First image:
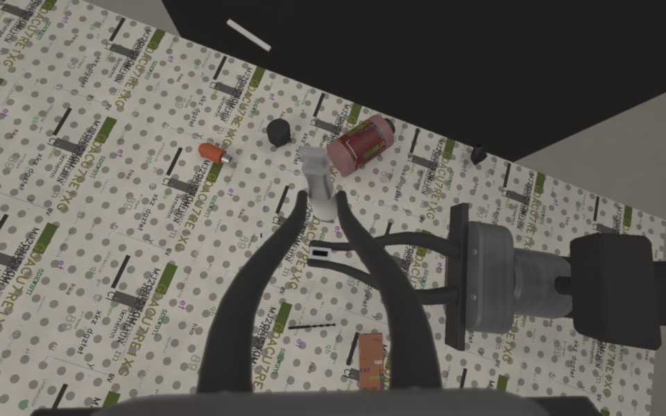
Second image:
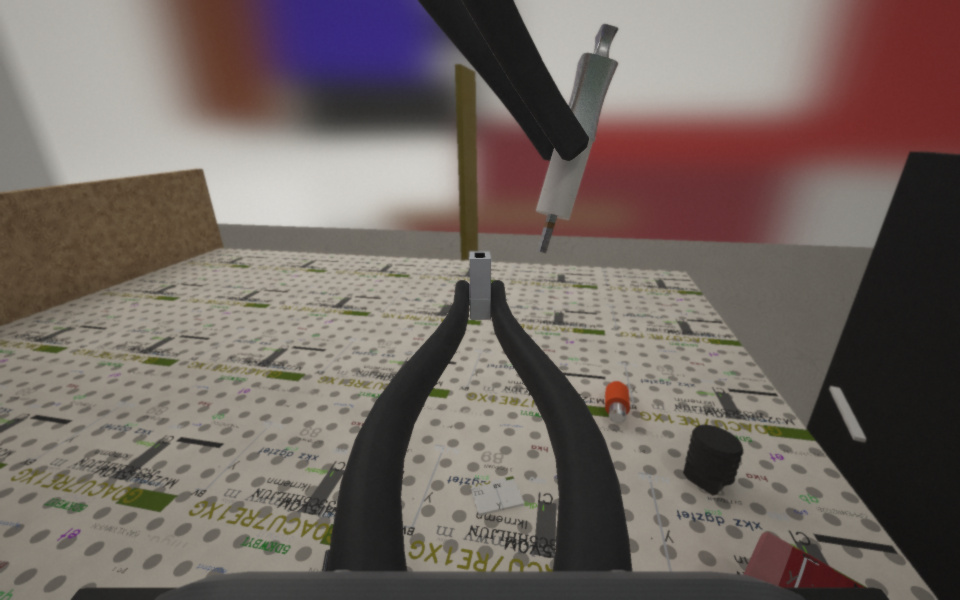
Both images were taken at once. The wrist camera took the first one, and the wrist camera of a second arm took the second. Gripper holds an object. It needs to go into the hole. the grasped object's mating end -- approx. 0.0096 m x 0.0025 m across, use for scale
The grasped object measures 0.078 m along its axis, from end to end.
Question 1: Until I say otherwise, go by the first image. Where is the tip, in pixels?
(327, 221)

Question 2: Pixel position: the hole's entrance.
(320, 253)

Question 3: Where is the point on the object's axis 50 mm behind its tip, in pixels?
(319, 183)

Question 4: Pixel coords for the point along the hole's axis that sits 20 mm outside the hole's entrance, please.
(319, 251)

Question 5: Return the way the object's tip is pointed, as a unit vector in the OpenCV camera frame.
[0.07, 0.47, 0.88]

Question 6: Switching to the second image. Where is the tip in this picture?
(541, 252)

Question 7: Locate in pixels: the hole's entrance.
(479, 254)

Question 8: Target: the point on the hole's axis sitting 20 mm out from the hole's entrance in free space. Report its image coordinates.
(479, 201)

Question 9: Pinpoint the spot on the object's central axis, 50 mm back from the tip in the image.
(581, 116)

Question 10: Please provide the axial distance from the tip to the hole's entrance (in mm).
1.5 mm

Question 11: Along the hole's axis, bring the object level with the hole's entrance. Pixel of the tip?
(541, 255)

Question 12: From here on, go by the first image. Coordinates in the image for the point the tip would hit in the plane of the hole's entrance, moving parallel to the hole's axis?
(327, 221)

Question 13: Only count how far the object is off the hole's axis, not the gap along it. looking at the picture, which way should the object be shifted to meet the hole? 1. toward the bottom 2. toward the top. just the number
1

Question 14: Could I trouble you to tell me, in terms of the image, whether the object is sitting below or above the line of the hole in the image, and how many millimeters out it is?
Above, 22.9 mm

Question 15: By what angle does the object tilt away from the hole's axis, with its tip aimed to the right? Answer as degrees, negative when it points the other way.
5

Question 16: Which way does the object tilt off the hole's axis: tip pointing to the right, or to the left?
Right

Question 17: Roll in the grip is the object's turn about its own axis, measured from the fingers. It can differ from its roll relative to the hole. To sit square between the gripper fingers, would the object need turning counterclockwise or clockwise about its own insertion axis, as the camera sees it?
Counterclockwise

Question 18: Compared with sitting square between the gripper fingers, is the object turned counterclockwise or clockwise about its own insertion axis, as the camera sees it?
Clockwise

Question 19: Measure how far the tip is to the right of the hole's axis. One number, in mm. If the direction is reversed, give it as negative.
5.3

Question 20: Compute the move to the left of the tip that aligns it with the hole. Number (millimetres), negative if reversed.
5.3

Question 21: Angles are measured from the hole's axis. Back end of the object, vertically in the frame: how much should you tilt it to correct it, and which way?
16°, down

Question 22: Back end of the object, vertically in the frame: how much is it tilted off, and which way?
16°, up

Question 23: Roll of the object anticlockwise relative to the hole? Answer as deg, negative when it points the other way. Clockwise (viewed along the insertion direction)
-4

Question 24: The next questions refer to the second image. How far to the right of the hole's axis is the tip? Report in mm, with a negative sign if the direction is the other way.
23.5
